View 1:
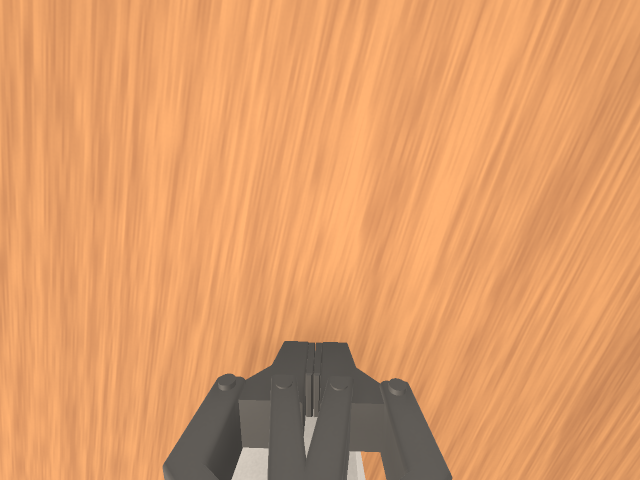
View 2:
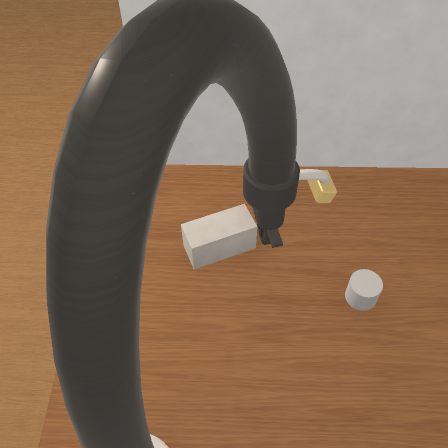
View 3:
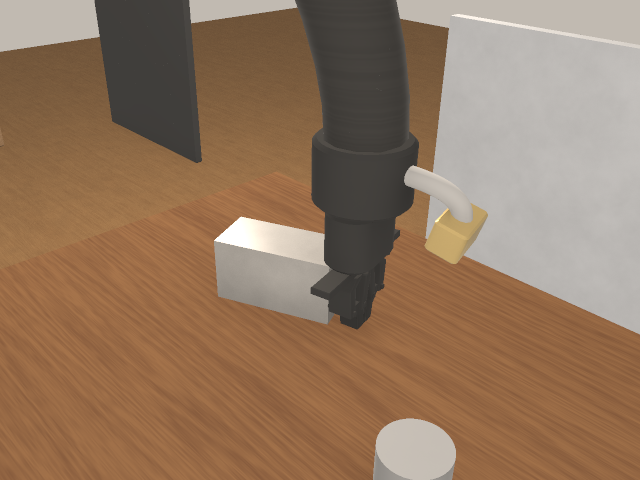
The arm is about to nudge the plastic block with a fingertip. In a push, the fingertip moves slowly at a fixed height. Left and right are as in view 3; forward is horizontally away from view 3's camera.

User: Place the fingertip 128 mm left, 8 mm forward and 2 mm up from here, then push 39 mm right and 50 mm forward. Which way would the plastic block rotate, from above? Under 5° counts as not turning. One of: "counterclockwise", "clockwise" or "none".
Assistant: clockwise
